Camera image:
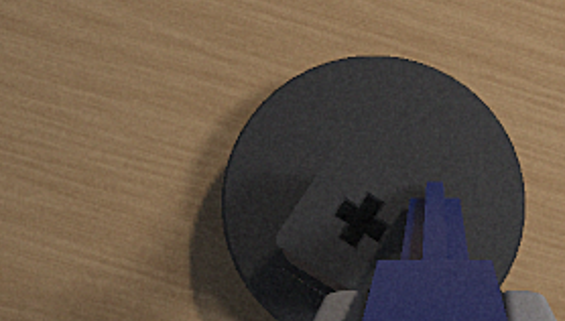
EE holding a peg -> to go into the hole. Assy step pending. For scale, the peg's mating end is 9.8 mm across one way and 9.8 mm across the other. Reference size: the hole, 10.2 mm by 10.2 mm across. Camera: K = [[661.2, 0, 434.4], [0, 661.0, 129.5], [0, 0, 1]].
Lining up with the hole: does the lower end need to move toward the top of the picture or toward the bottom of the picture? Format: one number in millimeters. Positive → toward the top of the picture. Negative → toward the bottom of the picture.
-3
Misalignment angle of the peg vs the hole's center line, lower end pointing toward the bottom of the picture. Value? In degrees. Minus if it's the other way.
-26
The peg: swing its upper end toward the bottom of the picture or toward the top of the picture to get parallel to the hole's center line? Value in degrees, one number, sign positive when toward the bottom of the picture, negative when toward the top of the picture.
-26
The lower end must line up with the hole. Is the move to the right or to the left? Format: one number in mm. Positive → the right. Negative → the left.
-14
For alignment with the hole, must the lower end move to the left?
yes
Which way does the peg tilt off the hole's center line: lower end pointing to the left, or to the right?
right
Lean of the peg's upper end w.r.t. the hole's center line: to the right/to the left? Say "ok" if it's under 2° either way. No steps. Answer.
left
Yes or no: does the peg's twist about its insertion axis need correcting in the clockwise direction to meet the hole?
Yes
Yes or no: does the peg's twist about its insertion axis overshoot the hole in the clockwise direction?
No
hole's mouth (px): (361, 220)
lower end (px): (434, 206)
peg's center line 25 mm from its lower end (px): (434, 246)
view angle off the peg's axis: 15°
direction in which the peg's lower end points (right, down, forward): [0.00, -0.14, 0.99]
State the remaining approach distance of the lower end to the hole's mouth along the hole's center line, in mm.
Can't tell exactly from nearly end-on: about 0 to 13 mm. A side view would settle it.
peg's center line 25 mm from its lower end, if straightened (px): (455, 176)
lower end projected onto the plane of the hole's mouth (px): (433, 208)
